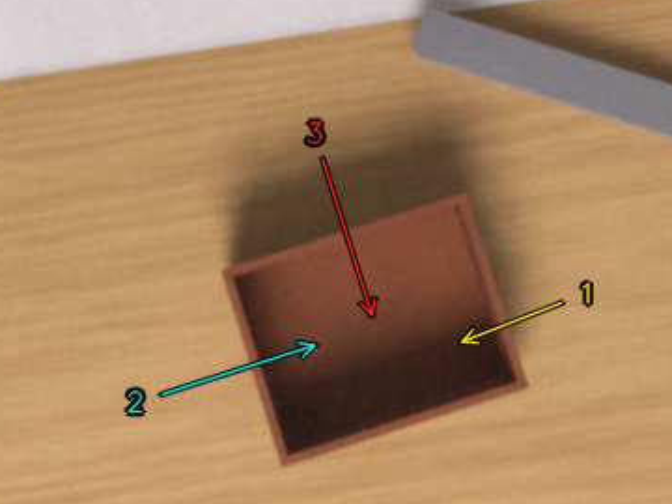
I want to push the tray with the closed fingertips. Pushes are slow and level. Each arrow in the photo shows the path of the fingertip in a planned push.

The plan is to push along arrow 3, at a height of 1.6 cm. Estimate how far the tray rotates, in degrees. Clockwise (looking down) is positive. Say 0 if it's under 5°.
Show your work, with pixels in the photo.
The push goes from [322, 158] to [372, 315].
In the photo, it goes mostly down.
The center of mass is at [372, 324].
The push's line passes through the center of mass.
Pushing down, through the center of mass, slides it with almost no turn.
Answer: 0
